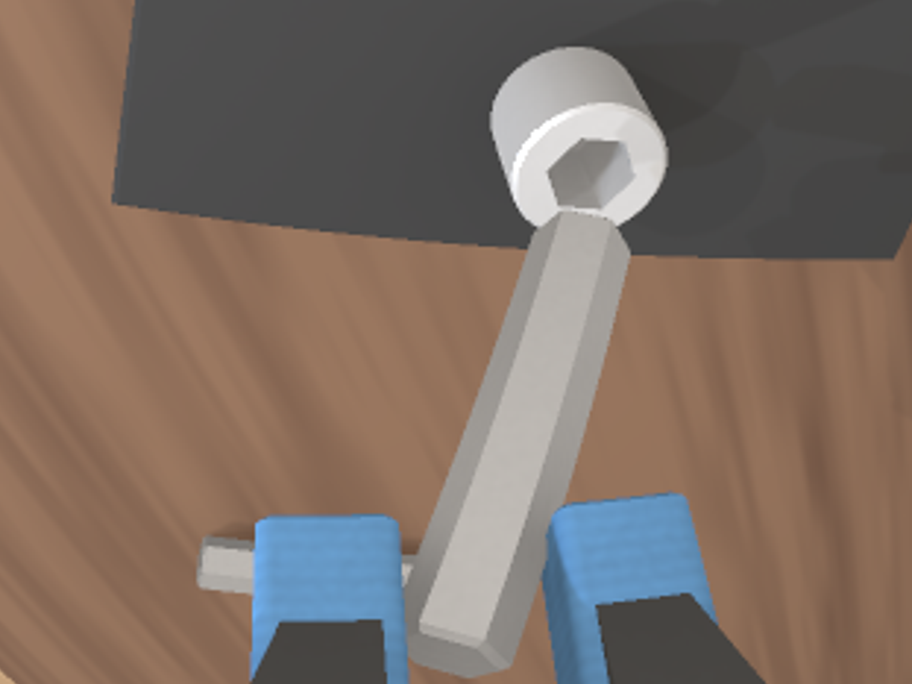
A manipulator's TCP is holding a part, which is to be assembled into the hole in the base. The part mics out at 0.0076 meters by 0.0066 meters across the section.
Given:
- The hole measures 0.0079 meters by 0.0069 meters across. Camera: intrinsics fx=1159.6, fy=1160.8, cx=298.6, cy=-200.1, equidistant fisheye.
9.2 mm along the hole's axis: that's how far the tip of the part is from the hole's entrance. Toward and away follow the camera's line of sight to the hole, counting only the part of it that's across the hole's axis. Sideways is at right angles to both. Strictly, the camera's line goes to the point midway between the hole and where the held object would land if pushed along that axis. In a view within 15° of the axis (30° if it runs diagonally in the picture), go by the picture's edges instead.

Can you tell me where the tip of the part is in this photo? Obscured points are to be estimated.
(583, 238)
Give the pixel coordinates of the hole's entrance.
(591, 174)
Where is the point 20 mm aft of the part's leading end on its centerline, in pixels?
(516, 458)
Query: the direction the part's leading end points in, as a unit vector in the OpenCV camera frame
[0.38, -0.45, 0.81]
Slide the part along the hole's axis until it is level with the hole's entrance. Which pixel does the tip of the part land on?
(557, 172)
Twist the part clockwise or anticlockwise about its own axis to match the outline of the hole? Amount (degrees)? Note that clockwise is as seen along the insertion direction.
10 deg clockwise
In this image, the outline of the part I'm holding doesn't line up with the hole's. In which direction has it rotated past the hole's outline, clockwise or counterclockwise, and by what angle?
Counterclockwise, 10°.
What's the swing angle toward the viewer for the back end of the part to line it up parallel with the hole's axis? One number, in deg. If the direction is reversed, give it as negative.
+1
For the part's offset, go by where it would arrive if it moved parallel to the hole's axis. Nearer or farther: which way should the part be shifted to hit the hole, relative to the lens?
Farther
